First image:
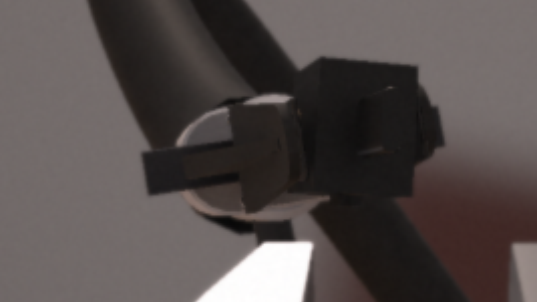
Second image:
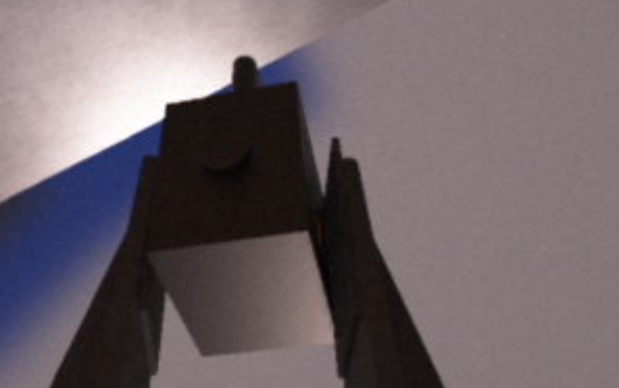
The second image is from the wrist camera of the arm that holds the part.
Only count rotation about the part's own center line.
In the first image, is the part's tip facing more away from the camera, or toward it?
toward
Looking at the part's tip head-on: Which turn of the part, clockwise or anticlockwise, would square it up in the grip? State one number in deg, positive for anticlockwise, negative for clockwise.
13
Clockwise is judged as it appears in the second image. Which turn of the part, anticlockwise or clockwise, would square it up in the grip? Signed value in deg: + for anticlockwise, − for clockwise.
-13
